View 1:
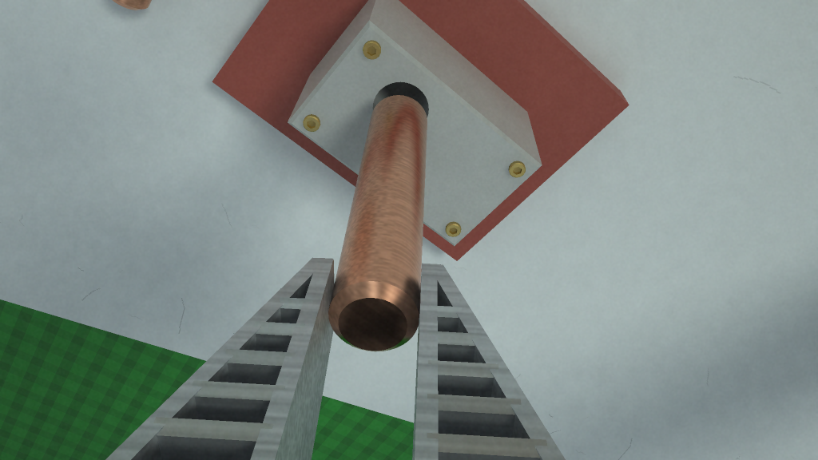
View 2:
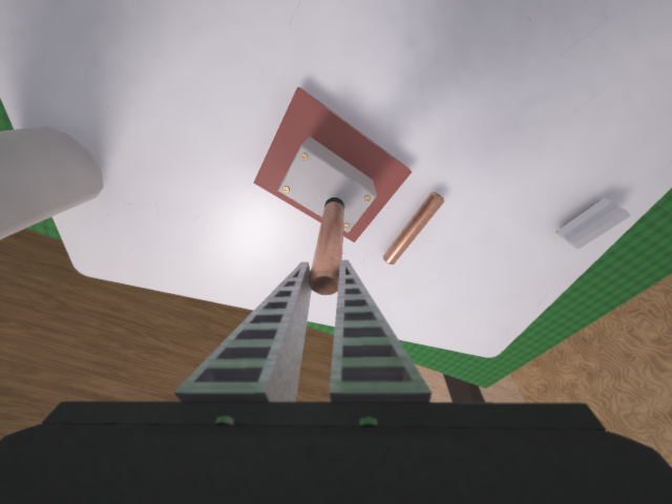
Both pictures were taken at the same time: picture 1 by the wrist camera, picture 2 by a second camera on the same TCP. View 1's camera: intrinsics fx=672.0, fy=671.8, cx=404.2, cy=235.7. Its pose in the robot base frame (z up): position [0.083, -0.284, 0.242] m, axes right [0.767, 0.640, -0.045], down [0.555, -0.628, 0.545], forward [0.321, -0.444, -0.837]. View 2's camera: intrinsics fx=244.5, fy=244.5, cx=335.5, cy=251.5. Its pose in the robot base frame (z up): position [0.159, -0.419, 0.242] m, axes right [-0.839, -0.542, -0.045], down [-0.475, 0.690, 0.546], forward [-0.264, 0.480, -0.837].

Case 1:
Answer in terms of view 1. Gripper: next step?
It's lined up and straight, so push it straight in.
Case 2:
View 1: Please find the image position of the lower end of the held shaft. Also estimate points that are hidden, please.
[399, 119]
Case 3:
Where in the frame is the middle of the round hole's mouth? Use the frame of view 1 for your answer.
[400, 109]
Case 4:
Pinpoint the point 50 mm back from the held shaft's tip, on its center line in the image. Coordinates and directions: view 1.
[387, 209]
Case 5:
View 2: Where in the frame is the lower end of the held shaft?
[334, 210]
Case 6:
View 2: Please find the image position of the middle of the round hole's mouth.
[334, 207]
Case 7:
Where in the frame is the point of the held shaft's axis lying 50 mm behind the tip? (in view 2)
[329, 243]
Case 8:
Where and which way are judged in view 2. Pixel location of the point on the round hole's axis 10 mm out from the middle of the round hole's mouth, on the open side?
[333, 212]
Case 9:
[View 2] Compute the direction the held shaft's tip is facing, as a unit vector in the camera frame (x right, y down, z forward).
[0.05, -0.55, 0.84]
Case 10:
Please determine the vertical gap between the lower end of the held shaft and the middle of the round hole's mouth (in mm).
7.3 mm
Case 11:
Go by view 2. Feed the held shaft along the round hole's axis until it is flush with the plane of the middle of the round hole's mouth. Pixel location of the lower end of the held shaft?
[334, 206]
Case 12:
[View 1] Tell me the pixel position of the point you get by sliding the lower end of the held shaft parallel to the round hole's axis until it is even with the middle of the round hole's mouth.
[400, 109]
